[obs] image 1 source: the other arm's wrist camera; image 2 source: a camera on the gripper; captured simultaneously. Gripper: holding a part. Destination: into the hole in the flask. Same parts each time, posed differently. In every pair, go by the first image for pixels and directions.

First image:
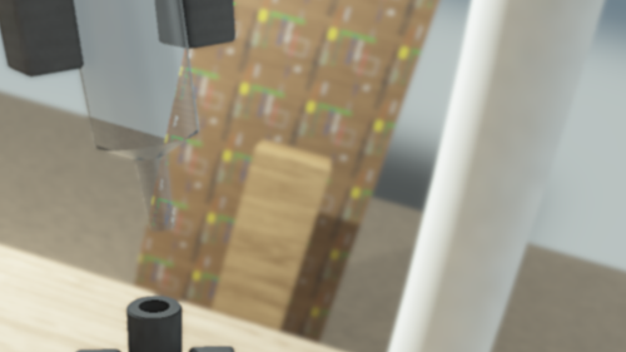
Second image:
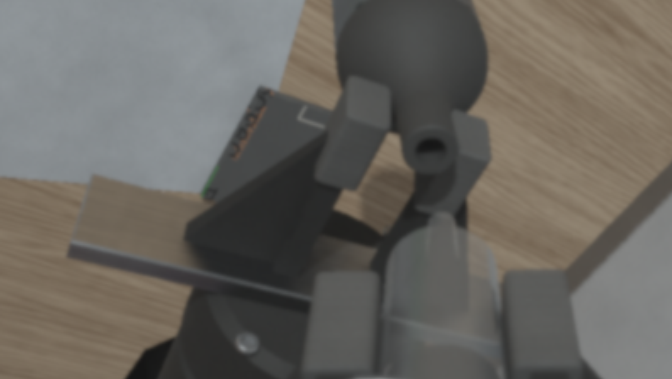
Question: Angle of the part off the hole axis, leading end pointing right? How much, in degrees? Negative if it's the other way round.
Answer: 8.5
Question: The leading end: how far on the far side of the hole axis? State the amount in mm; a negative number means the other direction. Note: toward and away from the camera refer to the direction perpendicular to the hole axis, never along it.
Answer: -4
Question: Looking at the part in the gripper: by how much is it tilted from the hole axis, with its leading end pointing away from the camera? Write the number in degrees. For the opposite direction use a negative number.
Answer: -2.8
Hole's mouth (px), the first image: x=154, y=306

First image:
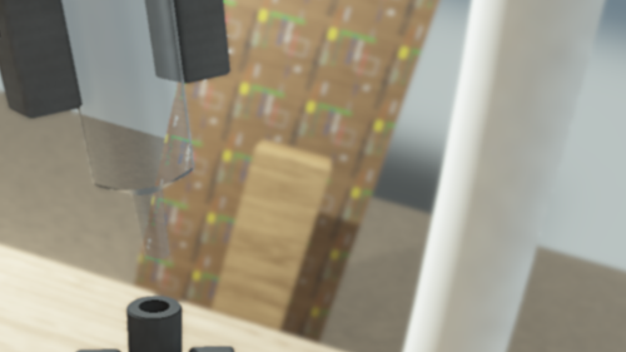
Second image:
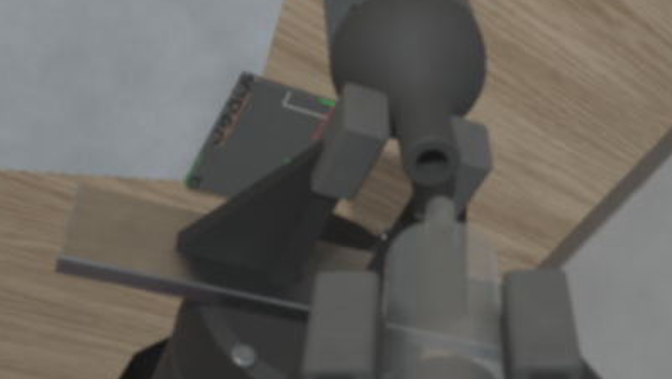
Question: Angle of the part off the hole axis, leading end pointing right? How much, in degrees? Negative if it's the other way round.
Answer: 7.7
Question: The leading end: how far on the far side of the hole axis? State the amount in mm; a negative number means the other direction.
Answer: -2
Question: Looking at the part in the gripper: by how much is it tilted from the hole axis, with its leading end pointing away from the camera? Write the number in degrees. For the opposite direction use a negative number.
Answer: 1.5
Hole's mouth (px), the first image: x=154, y=306

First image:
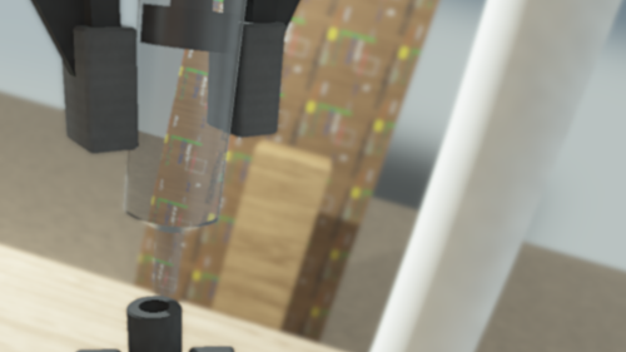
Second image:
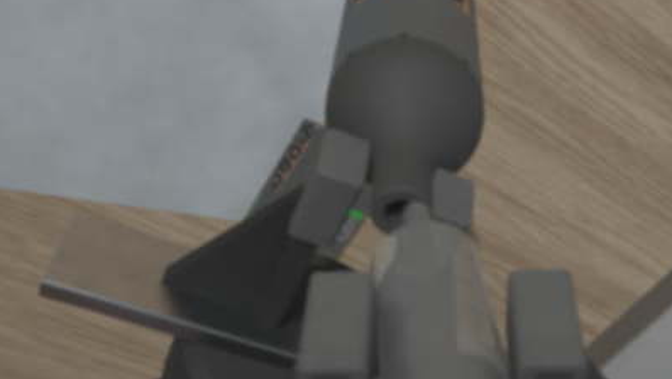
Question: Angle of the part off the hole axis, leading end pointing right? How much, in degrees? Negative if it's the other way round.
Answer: -5.9
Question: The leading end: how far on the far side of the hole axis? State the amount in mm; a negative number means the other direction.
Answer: 3
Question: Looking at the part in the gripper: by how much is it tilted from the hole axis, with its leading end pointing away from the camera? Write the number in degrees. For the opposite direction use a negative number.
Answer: -2.7
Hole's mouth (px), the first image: x=154, y=306

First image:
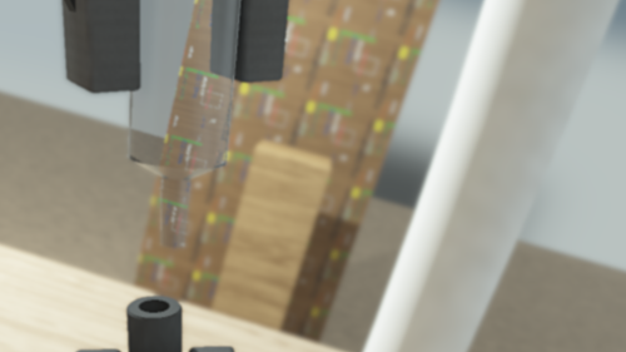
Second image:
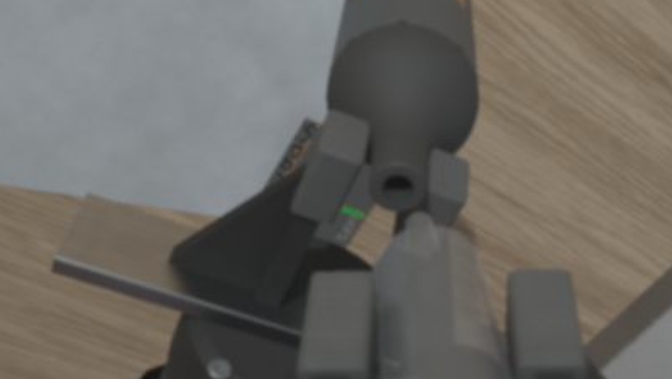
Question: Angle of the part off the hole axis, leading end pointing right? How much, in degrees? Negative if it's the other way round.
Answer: -3.8
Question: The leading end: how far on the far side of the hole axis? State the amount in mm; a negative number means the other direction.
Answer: 2
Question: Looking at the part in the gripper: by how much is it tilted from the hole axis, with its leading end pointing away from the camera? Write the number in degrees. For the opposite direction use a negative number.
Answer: -5.5
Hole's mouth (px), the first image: x=154, y=306

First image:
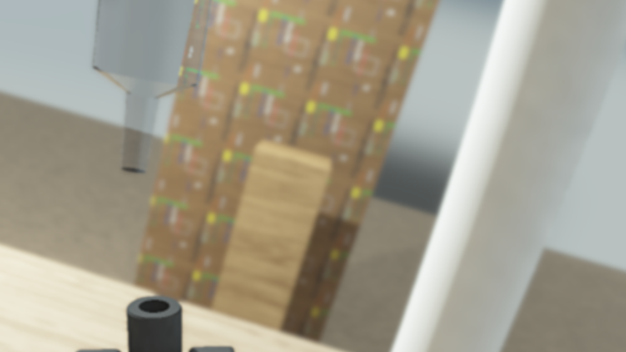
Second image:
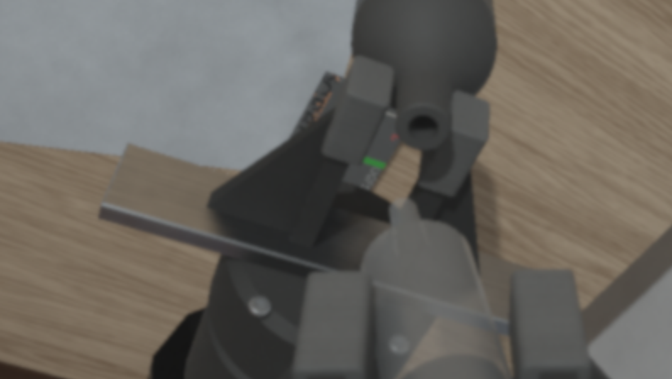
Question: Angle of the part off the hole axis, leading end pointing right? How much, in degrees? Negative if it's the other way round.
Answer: -9.3
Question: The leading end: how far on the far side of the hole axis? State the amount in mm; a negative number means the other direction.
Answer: -1
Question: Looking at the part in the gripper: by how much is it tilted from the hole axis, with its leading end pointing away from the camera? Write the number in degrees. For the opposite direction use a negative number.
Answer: -3.5
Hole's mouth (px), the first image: x=154, y=306
